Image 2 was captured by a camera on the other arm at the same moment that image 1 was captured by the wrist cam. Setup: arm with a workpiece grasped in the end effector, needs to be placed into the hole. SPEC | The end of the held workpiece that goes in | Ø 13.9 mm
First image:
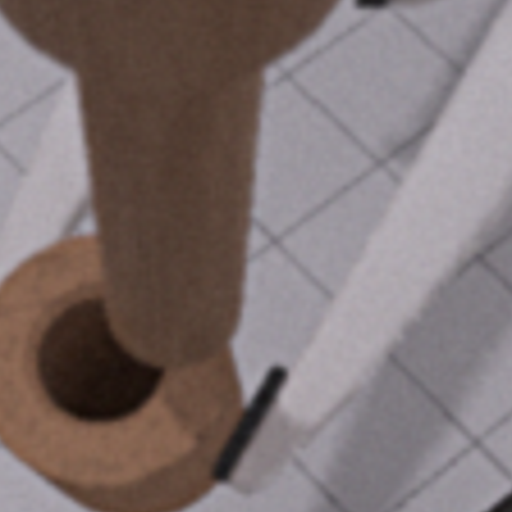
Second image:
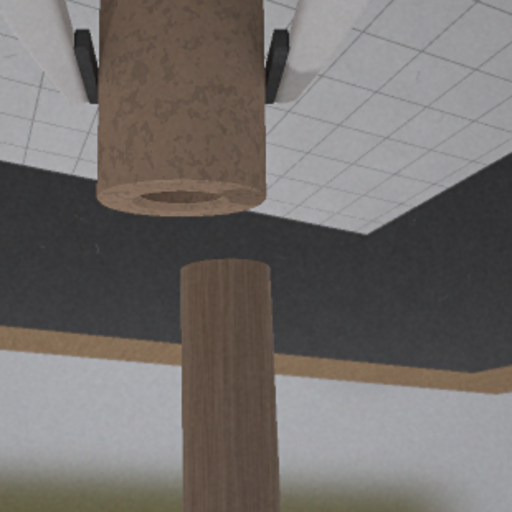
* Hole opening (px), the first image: [99, 357]
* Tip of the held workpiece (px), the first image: [174, 304]
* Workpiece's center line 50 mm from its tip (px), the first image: [169, 55]
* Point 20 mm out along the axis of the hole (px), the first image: [71, 315]
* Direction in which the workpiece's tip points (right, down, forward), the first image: [0.01, 0.28, 0.96]
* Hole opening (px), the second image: [181, 202]
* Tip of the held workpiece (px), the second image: [225, 269]
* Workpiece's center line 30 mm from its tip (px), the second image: [230, 472]
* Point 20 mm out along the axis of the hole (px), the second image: [181, 319]
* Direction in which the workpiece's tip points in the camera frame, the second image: [-0.01, -0.97, 0.24]
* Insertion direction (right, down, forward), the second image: [0.00, -1.00, 0.09]
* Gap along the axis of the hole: 1.2 cm
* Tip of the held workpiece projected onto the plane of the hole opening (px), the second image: [224, 193]
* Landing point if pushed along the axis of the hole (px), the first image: [184, 331]

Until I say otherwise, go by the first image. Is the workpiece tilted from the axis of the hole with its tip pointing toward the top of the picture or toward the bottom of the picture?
Down

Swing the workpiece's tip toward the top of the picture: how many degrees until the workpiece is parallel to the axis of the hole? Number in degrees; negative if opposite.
+7

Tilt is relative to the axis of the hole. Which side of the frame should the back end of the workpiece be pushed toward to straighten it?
Left

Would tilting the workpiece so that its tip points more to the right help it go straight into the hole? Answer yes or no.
yes

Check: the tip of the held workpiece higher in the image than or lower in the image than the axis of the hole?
Higher

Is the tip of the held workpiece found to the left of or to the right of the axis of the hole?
Right

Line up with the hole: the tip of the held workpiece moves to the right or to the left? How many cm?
Left, 0.9 cm
